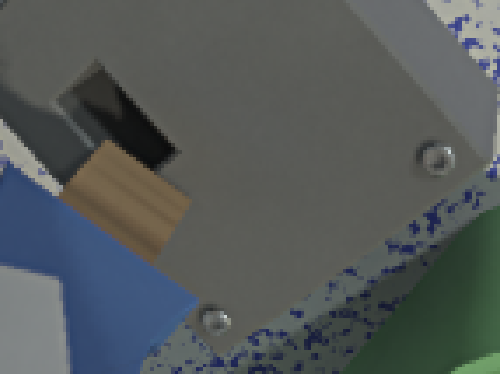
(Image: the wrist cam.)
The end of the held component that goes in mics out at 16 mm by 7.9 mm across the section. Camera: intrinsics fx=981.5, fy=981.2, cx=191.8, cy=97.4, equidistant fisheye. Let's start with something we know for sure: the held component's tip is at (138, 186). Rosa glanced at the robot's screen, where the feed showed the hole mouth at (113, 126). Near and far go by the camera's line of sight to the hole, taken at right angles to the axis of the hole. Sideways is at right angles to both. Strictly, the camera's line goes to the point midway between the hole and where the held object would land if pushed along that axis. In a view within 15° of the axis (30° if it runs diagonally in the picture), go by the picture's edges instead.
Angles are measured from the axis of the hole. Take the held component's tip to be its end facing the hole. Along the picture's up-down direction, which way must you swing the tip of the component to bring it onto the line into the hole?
Downward

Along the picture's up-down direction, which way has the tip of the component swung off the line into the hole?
Upward

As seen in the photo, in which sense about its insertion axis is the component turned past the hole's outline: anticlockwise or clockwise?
anticlockwise

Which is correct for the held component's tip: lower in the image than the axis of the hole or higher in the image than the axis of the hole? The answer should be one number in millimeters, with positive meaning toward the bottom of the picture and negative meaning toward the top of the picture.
+9.3

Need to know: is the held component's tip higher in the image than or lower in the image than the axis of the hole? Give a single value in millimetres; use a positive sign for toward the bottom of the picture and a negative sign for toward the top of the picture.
+9.3

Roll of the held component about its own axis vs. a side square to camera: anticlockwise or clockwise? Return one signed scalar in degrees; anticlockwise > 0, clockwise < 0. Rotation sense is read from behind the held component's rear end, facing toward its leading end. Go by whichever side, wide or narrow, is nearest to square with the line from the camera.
+1

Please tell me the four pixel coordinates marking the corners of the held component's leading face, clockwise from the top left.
(109, 140), (190, 198), (166, 230), (87, 173)

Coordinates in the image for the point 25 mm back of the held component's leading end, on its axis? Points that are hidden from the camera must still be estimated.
(75, 270)

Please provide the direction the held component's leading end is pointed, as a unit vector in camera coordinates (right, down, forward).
[0.29, -0.38, 0.88]

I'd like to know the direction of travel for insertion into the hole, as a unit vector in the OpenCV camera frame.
[0.32, -0.30, 0.90]

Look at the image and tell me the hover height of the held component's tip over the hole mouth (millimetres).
0.8 mm

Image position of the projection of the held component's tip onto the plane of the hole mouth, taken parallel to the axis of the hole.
(139, 184)

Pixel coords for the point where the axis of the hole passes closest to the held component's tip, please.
(111, 128)

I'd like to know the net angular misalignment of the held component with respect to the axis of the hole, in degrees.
5 degrees
